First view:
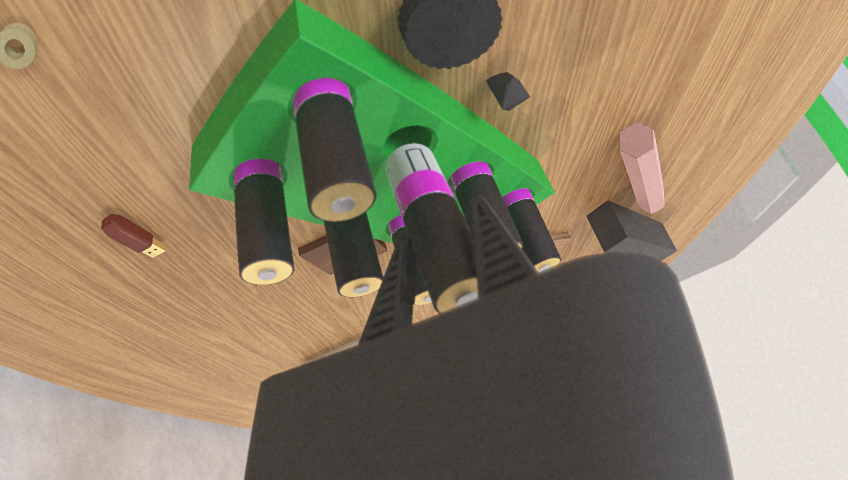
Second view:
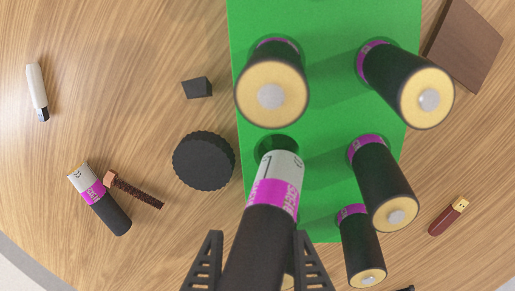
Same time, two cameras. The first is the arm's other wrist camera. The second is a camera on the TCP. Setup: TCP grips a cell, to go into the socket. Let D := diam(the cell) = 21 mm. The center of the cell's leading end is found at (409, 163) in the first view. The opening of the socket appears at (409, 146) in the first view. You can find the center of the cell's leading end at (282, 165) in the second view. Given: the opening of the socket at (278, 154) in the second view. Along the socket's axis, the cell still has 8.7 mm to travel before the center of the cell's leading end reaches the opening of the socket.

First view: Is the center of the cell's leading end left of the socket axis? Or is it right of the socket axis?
Left
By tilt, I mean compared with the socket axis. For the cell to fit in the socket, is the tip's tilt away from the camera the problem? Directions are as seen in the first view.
Yes
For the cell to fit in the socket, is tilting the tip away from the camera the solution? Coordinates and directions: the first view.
No
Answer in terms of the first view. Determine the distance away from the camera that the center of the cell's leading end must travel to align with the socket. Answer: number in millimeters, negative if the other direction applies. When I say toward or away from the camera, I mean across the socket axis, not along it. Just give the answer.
-0.4
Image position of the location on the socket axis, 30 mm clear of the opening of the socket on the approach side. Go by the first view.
(428, 202)
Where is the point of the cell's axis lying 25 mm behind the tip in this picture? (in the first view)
(426, 202)
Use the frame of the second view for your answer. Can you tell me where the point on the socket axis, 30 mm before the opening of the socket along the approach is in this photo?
(276, 193)
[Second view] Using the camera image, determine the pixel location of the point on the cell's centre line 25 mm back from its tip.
(272, 207)
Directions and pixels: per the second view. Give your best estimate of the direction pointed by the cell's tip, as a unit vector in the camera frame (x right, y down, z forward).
[0.24, -0.64, 0.73]
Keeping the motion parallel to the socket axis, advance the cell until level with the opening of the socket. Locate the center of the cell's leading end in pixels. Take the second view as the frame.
(283, 156)
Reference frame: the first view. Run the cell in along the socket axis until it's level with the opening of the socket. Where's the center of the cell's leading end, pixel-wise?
(404, 148)
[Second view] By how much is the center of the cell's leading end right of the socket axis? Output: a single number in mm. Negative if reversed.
+2.3
